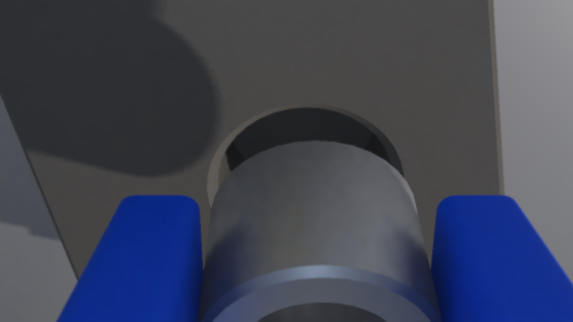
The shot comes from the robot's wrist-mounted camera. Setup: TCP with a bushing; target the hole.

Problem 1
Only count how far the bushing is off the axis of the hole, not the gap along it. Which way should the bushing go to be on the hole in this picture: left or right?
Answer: left

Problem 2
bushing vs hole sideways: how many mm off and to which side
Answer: 0.6 mm, right

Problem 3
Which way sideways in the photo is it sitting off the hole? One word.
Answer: right

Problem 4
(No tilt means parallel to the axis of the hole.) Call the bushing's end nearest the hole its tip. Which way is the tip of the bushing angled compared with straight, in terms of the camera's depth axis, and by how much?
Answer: Toward the camera, 6°

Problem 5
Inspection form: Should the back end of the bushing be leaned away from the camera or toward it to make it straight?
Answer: The back end should be leaned 6° toward the camera.

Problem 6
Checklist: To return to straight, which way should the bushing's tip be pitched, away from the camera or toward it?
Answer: The tip should be pitched 6° away from the camera.

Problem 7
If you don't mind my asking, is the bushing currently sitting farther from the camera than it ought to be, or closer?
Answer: closer

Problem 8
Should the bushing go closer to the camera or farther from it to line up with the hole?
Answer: Farther

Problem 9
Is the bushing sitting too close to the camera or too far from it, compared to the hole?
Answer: Too close
